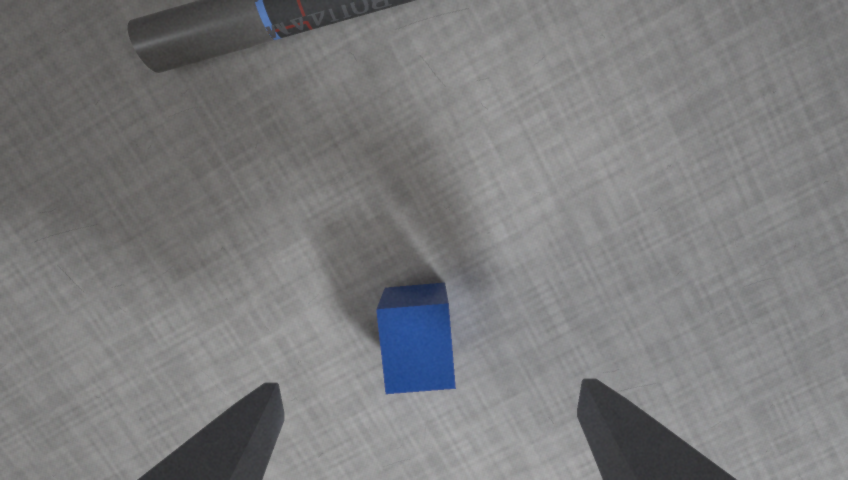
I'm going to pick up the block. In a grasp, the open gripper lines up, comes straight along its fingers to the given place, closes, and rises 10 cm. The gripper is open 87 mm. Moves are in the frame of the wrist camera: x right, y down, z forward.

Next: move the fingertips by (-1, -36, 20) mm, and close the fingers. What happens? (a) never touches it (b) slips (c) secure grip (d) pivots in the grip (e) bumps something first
c
